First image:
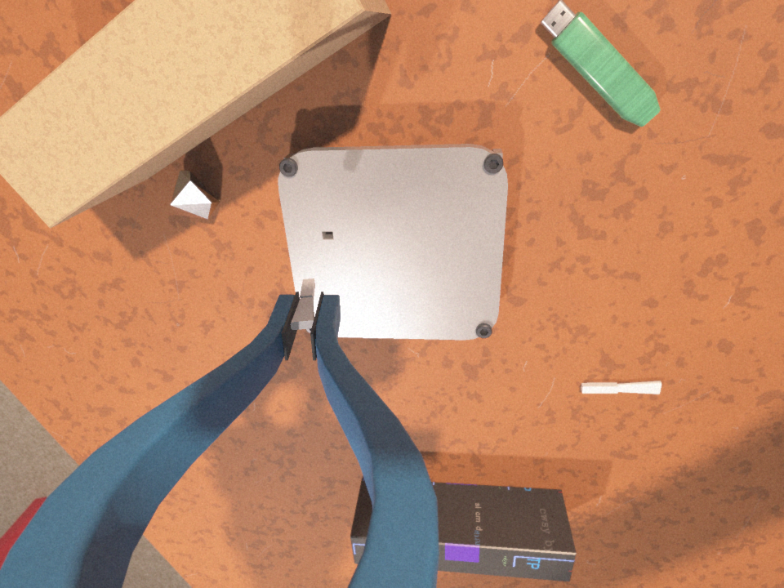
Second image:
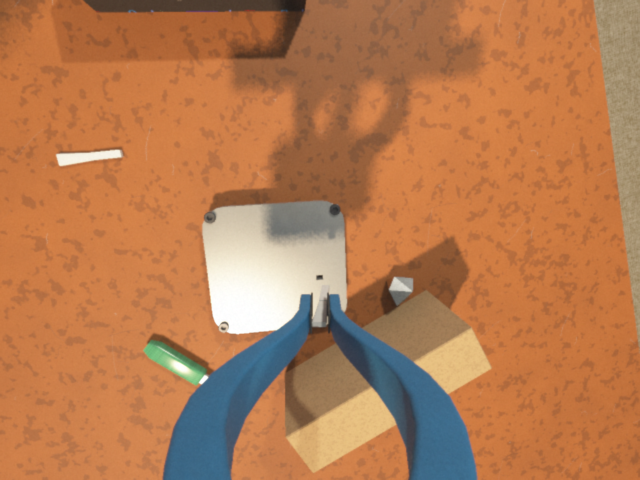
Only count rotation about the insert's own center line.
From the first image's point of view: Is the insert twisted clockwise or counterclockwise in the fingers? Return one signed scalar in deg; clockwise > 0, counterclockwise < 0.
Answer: -3

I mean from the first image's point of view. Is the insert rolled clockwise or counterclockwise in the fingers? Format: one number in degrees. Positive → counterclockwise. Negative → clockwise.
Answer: 3
